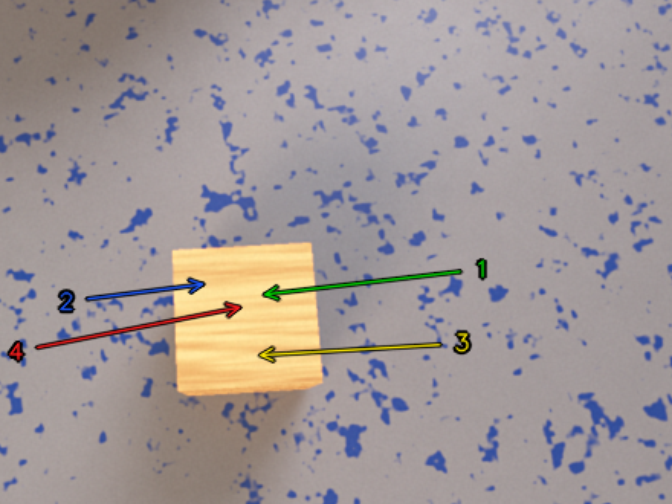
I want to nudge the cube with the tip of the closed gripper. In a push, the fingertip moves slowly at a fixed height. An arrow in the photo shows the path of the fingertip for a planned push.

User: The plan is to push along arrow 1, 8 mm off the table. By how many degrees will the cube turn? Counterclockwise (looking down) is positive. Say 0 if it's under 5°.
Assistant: 24
